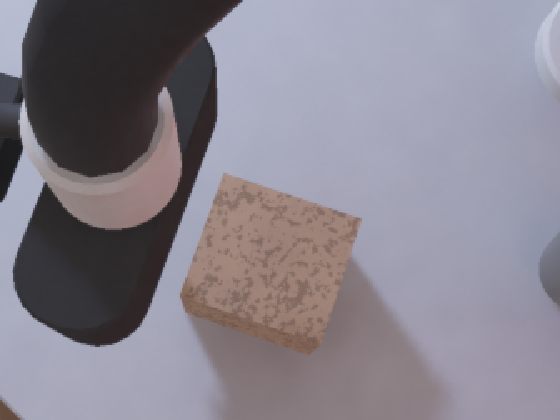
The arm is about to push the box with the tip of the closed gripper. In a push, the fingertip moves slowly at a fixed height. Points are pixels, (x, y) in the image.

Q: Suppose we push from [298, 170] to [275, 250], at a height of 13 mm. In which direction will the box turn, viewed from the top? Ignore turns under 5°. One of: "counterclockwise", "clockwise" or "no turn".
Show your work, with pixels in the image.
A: In the image, it goes mostly down.
The center of mass is at [268, 268]. Projected to the push's height, it's at [266, 275].
The push's line passes through the center of mass.
Pushing down, through the center of mass, slides it with almost no turn.
Answer: no turn
